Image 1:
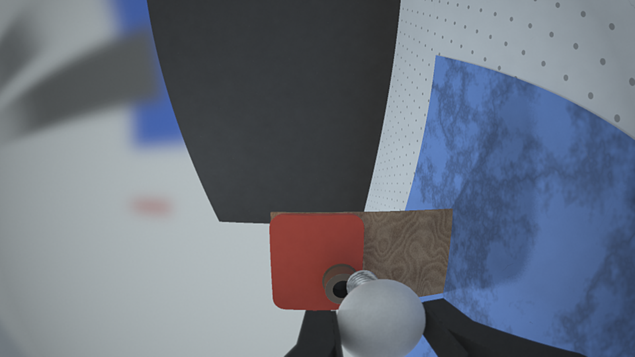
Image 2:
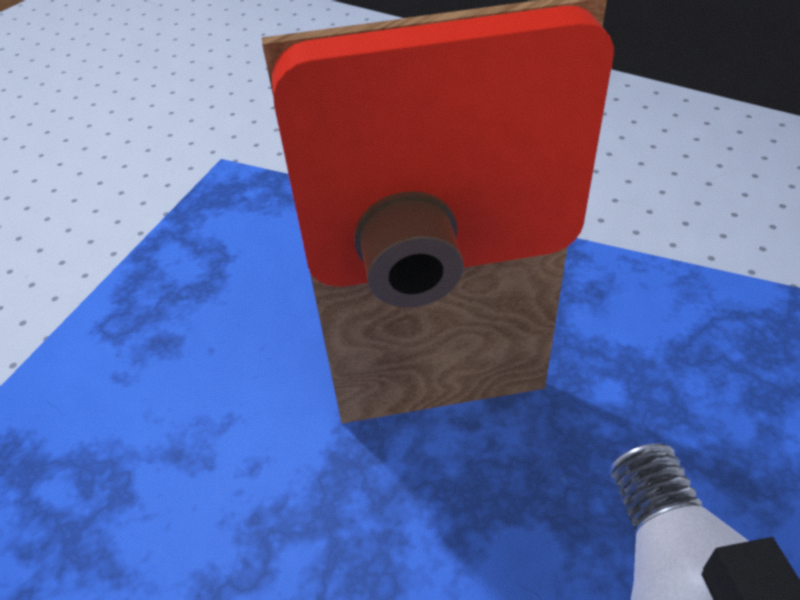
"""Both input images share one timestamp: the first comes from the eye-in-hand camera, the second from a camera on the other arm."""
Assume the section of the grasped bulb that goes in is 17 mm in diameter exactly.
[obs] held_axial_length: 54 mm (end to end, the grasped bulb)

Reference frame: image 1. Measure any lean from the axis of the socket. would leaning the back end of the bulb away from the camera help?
yes

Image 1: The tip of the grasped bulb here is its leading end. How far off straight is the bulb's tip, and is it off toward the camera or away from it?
2°, away from the camera

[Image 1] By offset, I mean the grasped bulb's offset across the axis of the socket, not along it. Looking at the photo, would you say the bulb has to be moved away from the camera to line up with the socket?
Yes

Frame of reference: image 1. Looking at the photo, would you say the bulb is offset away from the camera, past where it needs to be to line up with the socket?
No
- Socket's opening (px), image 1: (342, 289)
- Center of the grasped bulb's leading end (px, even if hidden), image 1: (362, 284)
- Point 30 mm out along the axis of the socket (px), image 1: (347, 306)
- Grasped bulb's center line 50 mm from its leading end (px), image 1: (389, 340)
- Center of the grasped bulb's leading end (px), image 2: (640, 461)
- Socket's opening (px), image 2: (416, 274)
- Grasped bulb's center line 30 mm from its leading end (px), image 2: (699, 580)
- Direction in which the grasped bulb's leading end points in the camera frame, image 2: [-0.19, -0.71, 0.68]
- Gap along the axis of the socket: 76.2 mm
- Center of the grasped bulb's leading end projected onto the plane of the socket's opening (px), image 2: (545, 254)
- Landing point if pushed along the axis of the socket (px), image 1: (344, 244)

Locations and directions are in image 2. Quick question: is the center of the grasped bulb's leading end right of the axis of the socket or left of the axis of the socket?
Right
